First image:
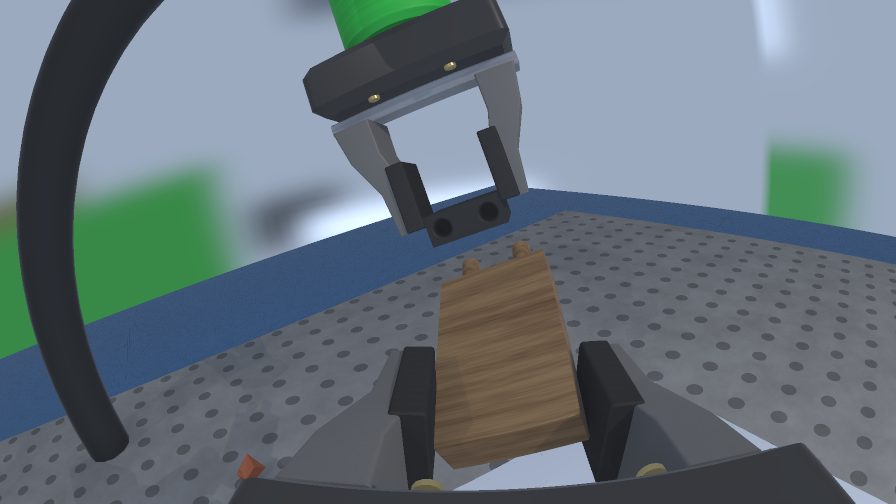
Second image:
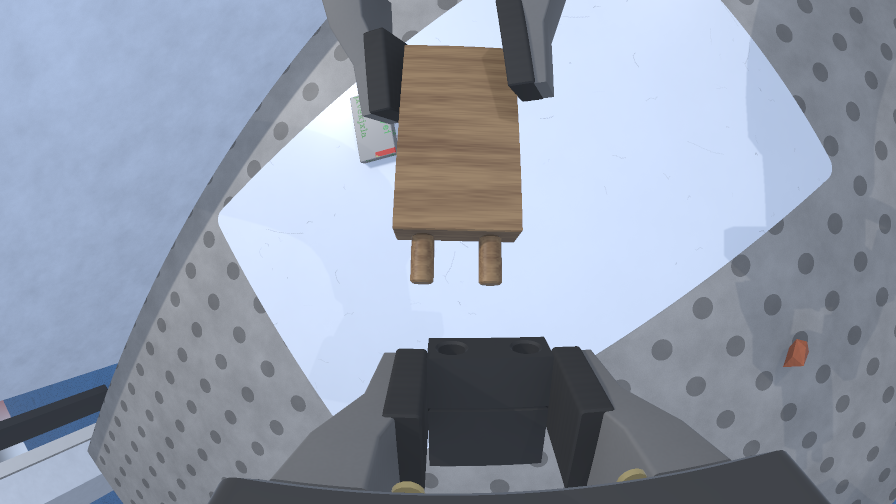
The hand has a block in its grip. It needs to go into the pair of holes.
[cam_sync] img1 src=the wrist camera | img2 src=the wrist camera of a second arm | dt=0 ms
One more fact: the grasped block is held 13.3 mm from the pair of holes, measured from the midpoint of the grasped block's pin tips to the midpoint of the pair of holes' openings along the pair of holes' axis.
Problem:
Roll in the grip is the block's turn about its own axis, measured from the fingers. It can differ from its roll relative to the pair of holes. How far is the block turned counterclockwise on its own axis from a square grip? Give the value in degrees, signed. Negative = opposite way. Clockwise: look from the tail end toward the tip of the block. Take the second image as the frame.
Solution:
22.0
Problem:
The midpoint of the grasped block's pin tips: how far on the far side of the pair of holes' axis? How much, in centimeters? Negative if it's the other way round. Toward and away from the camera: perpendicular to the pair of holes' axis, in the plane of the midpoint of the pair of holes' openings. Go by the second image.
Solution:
1.53
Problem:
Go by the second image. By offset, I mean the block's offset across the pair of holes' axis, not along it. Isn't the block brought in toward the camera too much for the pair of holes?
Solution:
No
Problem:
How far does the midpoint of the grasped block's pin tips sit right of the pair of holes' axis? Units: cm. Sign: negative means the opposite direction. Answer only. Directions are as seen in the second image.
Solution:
-0.97
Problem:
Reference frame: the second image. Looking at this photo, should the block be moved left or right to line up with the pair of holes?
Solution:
It should be moved right.
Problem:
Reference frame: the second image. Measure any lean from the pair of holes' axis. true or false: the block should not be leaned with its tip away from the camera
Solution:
false
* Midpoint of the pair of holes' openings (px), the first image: [464, 220]
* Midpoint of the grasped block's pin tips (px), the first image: [495, 256]
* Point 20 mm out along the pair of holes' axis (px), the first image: [457, 227]
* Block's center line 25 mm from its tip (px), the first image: [499, 299]
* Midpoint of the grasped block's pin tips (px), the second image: [456, 283]
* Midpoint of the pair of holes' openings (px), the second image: [489, 347]
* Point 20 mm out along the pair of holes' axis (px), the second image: [491, 277]
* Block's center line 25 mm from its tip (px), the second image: [457, 203]
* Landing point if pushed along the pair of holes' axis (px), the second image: [455, 325]
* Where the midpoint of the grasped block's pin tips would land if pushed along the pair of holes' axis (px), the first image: [497, 249]
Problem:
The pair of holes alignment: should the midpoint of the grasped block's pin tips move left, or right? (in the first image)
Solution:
Left
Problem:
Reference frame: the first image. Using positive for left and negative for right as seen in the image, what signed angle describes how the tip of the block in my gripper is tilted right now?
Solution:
7.5°
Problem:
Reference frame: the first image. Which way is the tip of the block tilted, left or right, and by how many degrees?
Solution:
Left, 7.5 degrees
